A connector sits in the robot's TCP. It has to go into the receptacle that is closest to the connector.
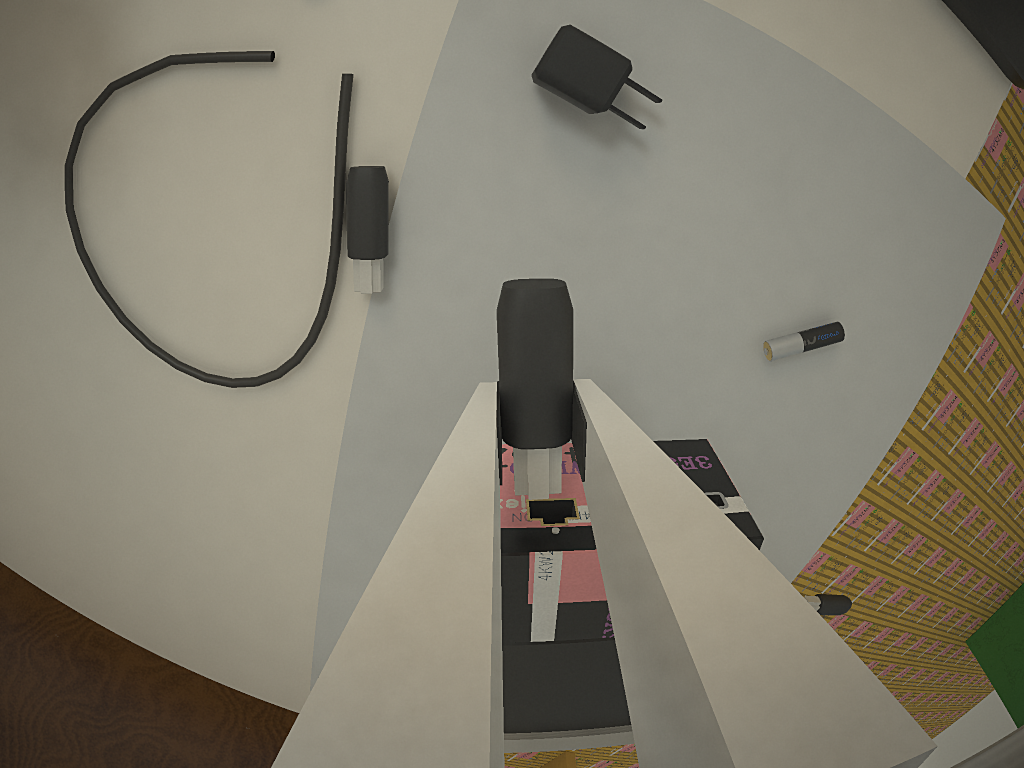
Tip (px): (537, 487)
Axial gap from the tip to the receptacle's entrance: 9.1 mm
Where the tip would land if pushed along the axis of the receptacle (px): (536, 514)
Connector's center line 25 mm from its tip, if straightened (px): (540, 402)

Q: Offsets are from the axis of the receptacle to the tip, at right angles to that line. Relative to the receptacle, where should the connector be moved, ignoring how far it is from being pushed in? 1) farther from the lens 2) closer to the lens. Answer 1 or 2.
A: 1

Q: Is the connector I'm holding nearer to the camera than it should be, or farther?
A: It's nearer than it should be.

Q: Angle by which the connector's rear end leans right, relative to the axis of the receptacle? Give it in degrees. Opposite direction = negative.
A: -2.5

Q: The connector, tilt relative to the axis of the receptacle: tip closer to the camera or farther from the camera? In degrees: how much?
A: 5.2° closer

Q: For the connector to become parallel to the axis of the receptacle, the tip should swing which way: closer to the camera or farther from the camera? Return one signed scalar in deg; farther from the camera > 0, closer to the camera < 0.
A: 5.2

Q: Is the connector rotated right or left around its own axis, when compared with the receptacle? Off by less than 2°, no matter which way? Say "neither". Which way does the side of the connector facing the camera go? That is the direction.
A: neither
